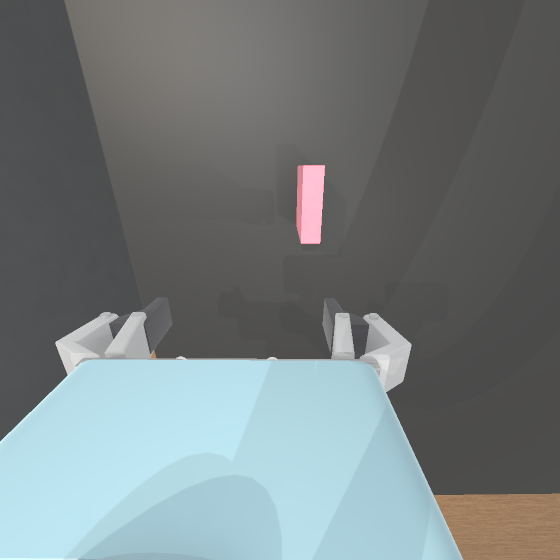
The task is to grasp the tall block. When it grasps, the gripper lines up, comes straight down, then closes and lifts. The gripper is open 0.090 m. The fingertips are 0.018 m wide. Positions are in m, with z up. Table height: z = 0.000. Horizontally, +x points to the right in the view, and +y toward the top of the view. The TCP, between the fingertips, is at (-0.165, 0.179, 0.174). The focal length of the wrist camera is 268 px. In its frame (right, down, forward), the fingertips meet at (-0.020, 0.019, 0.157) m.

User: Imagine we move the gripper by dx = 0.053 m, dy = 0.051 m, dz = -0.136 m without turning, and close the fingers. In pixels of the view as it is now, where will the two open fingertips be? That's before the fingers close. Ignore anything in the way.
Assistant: (269, 196) and (361, 197)

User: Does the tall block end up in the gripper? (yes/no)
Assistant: yes

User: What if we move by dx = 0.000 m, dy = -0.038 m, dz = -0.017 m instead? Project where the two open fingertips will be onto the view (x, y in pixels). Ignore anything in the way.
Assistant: (188, 346) and (316, 347)

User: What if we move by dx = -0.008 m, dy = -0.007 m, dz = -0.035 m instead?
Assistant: (179, 295) and (304, 295)

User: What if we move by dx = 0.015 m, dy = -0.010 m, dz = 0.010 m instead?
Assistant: (192, 335) and (351, 336)

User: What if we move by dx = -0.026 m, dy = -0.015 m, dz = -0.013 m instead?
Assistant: (141, 321) and (279, 322)

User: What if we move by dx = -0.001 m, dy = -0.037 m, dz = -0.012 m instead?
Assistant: (184, 349) and (315, 349)

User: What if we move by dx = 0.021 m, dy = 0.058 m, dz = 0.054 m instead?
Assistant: (141, 236) and (426, 237)

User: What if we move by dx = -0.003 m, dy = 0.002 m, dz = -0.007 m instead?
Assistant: (168, 302) and (316, 302)
